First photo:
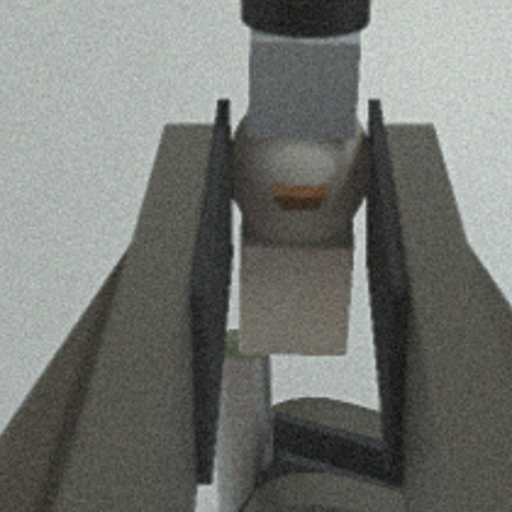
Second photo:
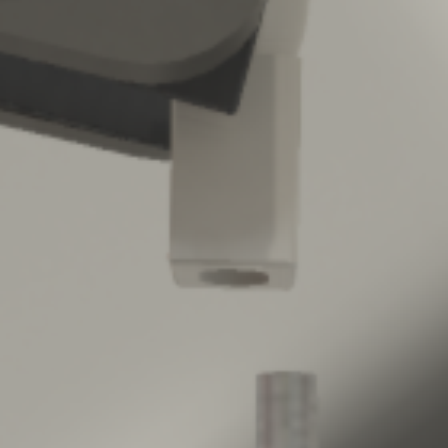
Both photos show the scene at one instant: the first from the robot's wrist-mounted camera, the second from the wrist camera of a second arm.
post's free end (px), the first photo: [240, 344]
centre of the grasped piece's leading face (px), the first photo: [292, 327]
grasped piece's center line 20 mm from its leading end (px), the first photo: [299, 159]
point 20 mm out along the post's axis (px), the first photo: [234, 189]
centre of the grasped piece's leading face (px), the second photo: [233, 277]
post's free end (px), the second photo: [286, 378]
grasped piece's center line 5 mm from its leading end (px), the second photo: [235, 202]
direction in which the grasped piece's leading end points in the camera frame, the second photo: [-0.02, 1.00, 0.03]
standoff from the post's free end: 6 mm
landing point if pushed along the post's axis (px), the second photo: [234, 366]
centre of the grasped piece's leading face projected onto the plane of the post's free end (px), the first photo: [293, 370]
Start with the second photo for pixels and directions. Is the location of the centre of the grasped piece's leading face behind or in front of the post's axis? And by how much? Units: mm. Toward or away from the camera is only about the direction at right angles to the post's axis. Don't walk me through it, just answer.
5 mm in front
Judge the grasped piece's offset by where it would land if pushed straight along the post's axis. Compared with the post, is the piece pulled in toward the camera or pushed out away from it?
Pulled in
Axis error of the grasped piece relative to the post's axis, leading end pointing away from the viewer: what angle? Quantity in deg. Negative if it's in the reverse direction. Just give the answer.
2
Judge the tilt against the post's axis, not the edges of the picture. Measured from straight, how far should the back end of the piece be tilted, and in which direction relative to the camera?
2°, away from the camera
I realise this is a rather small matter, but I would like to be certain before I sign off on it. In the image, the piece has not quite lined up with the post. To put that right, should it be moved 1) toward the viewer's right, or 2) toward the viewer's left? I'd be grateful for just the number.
1
